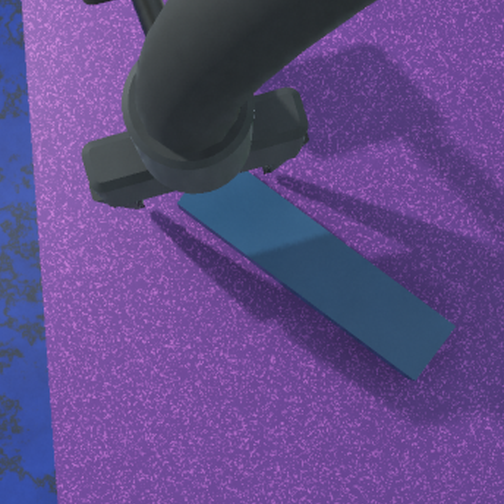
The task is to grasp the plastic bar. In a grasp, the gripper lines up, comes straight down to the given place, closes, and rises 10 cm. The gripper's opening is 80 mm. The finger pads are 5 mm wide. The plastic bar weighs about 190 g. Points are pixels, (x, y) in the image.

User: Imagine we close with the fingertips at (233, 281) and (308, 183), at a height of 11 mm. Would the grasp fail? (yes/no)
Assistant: no
